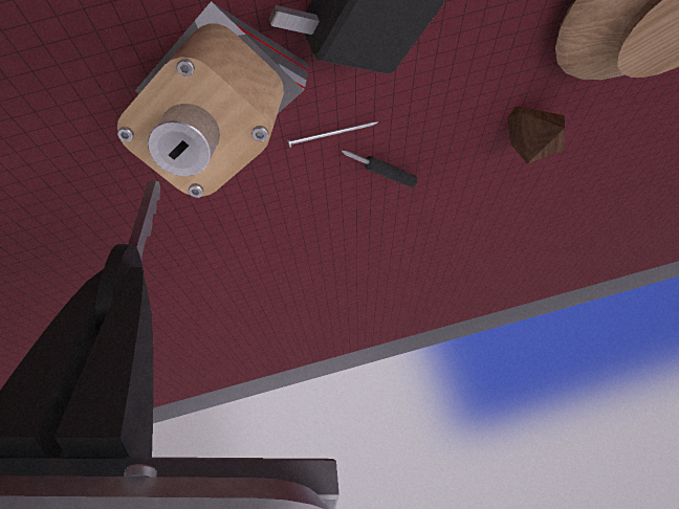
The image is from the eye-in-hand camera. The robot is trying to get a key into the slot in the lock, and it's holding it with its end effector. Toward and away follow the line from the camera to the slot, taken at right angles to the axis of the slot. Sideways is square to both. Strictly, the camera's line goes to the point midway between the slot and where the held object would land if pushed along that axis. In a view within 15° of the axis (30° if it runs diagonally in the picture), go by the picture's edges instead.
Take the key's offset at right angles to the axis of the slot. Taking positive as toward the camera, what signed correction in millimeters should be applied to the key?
+7.3 mm
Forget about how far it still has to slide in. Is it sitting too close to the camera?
No
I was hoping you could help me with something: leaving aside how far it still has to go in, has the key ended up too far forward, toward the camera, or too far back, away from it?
back
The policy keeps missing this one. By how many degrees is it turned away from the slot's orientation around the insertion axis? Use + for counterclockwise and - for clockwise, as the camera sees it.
42°
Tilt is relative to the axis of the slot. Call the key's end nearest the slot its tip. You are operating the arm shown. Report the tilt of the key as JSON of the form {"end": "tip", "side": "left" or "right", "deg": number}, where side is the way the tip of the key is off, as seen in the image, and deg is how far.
{"end": "tip", "side": "left", "deg": 10}
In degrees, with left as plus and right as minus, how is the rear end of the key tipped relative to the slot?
-10°
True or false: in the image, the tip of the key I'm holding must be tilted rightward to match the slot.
True
